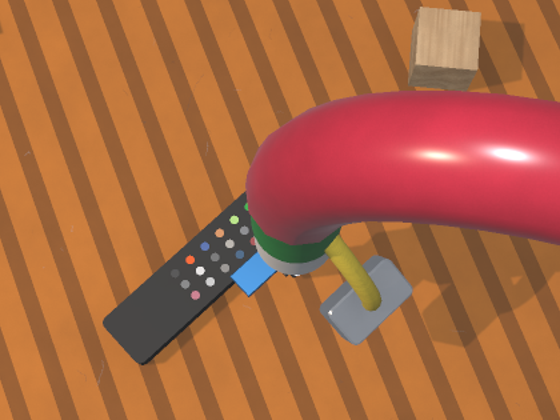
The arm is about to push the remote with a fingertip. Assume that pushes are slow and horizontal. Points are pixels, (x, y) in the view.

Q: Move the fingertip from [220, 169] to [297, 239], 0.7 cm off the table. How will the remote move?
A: It slides, and turns clockwise by about 30° (seen from above).
